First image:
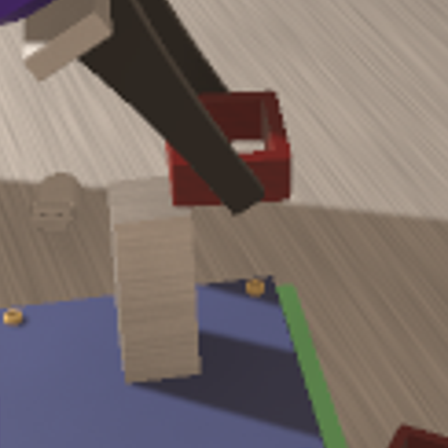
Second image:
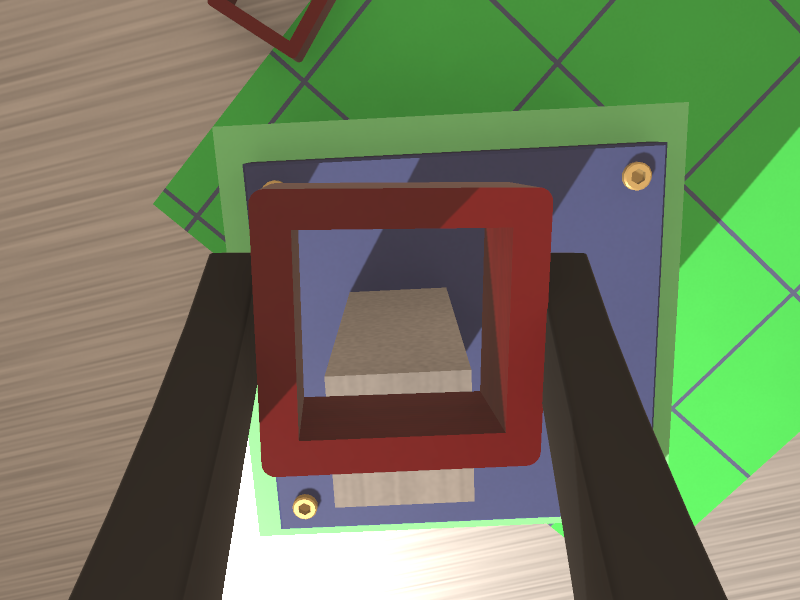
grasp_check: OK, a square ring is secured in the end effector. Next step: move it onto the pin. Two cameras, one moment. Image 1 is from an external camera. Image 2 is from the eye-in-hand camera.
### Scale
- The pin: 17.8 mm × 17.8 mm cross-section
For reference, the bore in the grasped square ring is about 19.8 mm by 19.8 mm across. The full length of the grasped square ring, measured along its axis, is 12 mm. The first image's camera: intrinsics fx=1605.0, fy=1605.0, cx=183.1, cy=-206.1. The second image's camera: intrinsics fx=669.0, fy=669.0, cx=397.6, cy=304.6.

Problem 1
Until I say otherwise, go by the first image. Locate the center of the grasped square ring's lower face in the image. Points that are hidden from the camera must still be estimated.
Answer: (226, 168)
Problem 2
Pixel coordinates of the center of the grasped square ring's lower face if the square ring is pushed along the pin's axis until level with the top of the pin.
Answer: (227, 189)
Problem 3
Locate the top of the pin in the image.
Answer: (148, 198)
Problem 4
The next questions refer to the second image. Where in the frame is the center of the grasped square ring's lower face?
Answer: (392, 308)
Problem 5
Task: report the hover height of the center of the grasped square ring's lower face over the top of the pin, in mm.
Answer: 5.6 mm
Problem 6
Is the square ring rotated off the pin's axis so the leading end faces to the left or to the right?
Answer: Left
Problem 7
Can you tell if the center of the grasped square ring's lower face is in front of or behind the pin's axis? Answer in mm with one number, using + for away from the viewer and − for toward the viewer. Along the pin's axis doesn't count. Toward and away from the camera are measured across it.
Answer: -18.5
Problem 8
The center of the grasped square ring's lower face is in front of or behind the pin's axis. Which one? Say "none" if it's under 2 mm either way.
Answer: In front
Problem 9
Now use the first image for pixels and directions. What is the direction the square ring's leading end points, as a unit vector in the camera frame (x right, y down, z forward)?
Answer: [0.01, 0.92, 0.40]
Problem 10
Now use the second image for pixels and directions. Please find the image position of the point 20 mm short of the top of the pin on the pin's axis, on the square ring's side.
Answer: (402, 535)
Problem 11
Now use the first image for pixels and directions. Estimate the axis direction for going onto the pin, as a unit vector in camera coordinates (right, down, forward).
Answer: [0.05, 0.95, 0.32]
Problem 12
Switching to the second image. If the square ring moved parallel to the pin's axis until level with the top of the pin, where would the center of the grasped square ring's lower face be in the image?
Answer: (393, 295)
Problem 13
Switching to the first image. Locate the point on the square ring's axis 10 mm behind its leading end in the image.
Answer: (226, 132)
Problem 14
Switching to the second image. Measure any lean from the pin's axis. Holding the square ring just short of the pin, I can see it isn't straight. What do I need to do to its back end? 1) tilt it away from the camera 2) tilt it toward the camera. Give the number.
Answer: 1
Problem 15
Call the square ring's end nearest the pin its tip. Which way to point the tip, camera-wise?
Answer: Toward the camera.
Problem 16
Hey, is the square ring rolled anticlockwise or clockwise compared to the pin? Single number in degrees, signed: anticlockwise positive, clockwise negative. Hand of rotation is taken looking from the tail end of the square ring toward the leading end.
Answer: -3
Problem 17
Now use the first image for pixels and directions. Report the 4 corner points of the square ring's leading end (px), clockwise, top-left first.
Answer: (164, 137), (275, 130), (291, 201), (173, 208)
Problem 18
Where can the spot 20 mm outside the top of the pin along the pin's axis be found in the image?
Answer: (143, 122)
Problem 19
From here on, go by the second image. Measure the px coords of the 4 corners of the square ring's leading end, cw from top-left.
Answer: (261, 183), (518, 181), (509, 419), (272, 428)
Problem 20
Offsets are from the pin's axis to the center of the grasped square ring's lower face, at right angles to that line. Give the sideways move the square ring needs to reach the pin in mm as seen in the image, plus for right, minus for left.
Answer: +1.0 mm
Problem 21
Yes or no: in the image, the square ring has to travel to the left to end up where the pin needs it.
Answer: No
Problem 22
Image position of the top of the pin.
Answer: (401, 440)
